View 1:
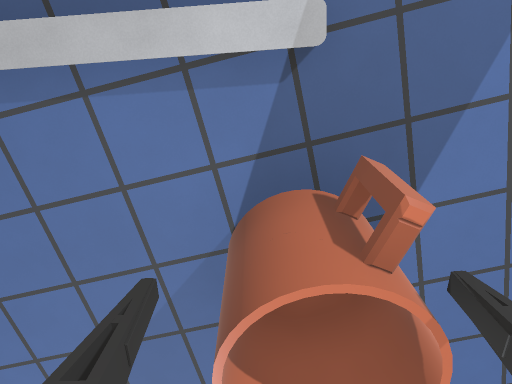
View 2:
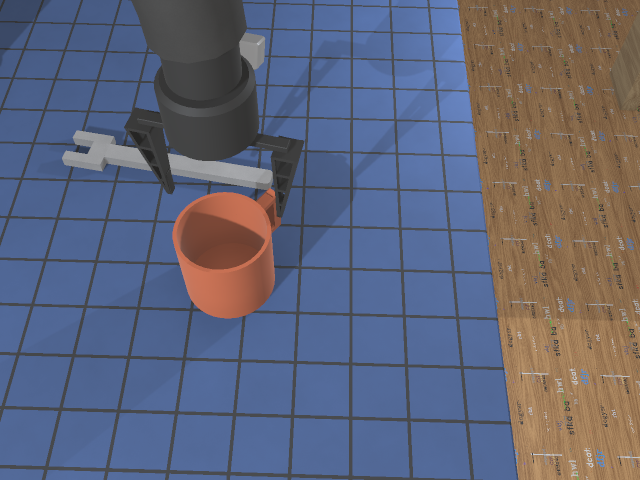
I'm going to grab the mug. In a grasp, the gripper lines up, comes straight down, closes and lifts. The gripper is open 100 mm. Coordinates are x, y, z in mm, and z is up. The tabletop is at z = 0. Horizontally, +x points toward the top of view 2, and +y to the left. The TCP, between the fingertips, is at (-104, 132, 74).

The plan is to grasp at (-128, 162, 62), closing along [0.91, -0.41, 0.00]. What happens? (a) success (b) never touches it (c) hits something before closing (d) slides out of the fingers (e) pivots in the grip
d
